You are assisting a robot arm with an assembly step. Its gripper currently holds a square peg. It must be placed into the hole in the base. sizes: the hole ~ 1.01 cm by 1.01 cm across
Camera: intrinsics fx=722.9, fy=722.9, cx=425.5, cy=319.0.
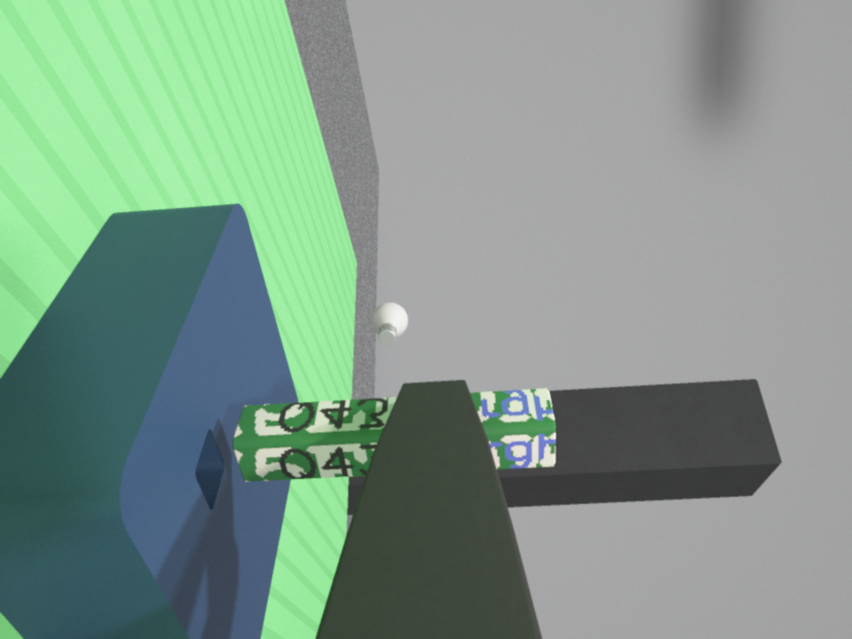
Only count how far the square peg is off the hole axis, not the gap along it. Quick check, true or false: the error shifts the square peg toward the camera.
False

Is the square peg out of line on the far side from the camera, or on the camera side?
On the far side from the camera, 3.6 mm.

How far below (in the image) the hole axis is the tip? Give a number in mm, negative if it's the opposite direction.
-3.9

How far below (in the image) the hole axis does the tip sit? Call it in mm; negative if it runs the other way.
-3.9
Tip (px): (244, 443)
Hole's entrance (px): (210, 469)
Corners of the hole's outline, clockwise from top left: (209, 425), (225, 465), (211, 513), (193, 473)
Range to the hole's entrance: 12.6 cm
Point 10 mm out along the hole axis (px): (270, 466)
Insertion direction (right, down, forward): [-1.00, 0.06, 0.06]
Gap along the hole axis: 4.5 mm
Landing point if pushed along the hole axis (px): (218, 444)
